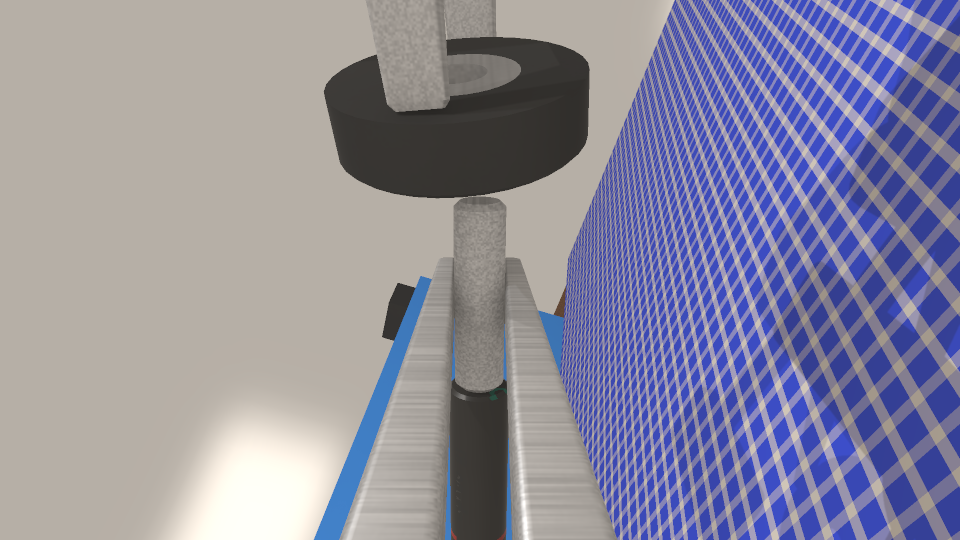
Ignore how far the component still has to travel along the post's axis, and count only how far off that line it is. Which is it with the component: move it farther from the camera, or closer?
Move it farther from the camera, 4.3 mm.
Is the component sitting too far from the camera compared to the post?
No
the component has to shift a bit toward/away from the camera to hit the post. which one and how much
away, 4.3 mm
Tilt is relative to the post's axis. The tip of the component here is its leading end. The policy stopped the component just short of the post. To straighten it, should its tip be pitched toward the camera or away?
Its tip should be pitched toward the camera.
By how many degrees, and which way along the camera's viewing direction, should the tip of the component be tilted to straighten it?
17° toward the camera
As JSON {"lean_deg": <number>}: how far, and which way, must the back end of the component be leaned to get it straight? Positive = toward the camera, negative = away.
{"lean_deg": -17}
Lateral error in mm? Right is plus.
-2.8 mm
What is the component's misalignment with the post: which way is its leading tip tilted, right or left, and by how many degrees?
Right, 5 degrees
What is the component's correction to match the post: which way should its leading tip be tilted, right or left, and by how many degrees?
Left, 5 degrees
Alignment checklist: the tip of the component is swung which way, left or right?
right
